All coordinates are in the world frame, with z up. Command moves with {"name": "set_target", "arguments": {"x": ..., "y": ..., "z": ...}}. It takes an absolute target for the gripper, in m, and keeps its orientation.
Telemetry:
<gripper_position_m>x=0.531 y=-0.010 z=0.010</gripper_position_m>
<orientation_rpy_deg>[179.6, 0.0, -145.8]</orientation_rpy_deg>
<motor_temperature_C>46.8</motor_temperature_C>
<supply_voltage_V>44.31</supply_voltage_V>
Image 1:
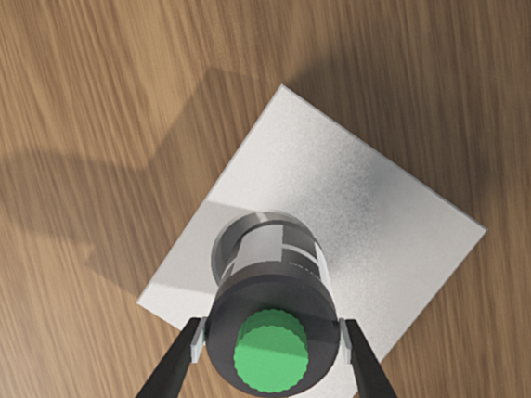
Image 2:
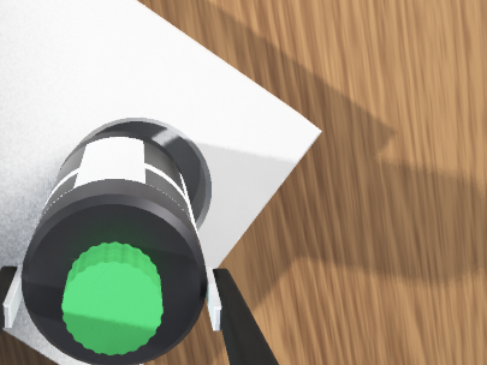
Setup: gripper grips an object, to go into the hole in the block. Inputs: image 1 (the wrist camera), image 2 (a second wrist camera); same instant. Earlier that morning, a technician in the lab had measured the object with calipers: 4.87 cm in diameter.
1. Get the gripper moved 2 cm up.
{"name": "set_target", "arguments": {"x": 0.531, "y": -0.010, "z": 0.030}}
